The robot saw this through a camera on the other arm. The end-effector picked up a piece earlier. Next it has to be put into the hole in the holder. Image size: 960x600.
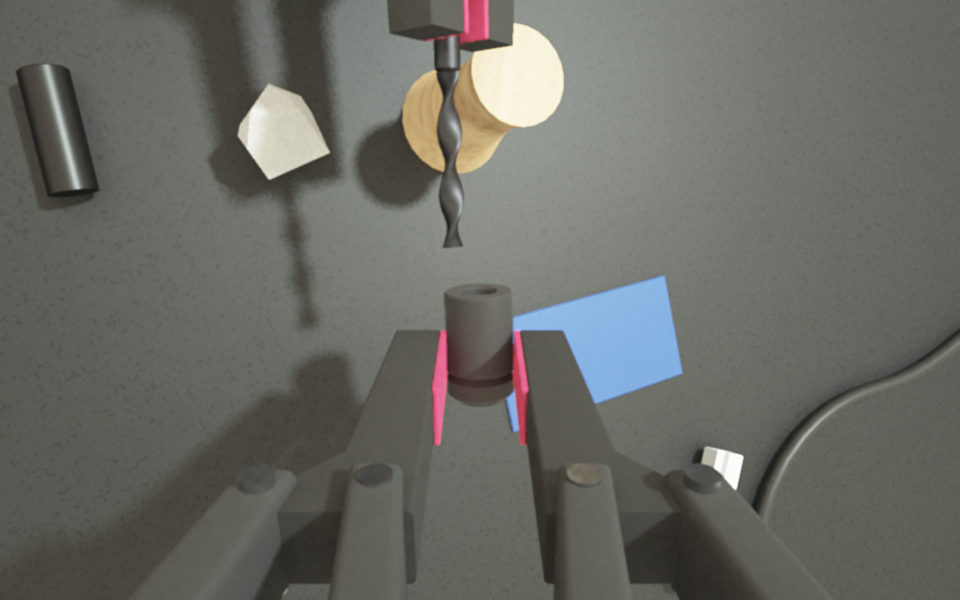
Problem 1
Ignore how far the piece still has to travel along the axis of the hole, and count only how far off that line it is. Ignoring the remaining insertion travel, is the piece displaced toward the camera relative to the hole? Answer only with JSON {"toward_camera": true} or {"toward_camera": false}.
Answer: {"toward_camera": false}
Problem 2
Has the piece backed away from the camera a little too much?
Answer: Yes
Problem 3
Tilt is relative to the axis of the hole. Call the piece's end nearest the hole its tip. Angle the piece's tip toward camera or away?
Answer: away
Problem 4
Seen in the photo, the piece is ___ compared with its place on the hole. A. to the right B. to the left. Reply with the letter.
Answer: B
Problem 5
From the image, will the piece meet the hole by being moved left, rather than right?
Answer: No
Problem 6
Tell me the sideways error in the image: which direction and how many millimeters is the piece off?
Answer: Left, 5 mm
